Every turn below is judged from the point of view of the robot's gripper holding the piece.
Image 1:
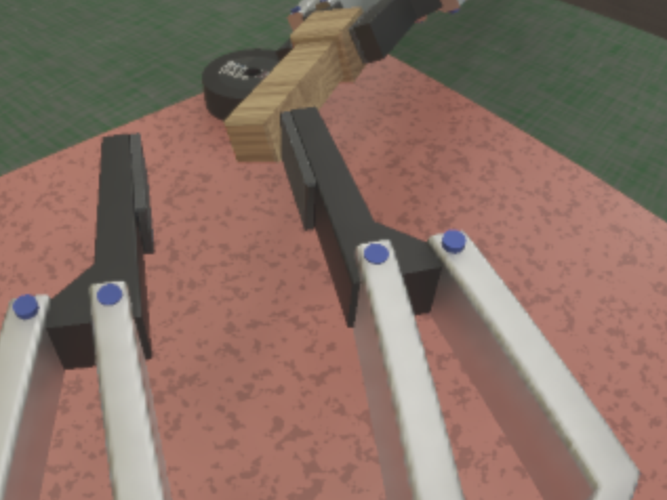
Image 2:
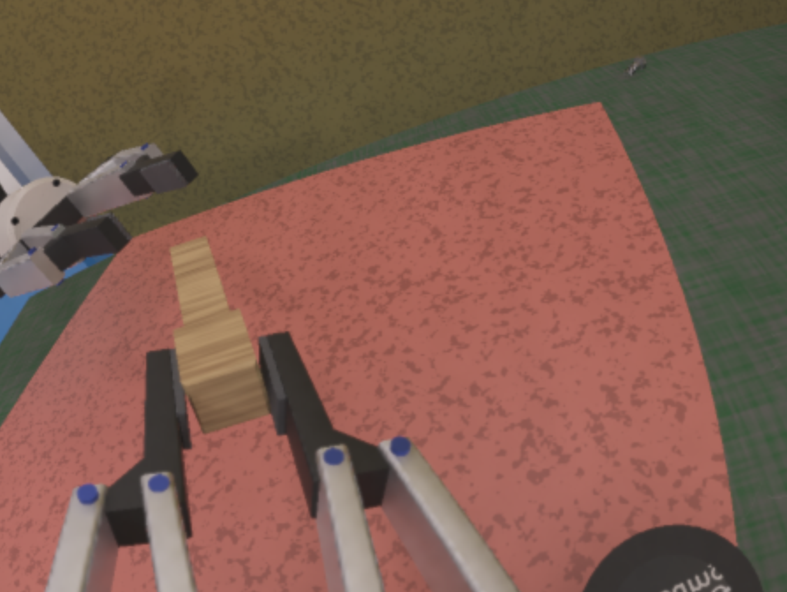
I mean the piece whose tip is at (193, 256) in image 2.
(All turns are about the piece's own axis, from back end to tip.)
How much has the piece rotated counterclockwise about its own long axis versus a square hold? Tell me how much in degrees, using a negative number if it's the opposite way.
10.9
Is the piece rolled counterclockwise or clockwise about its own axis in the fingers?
Counterclockwise
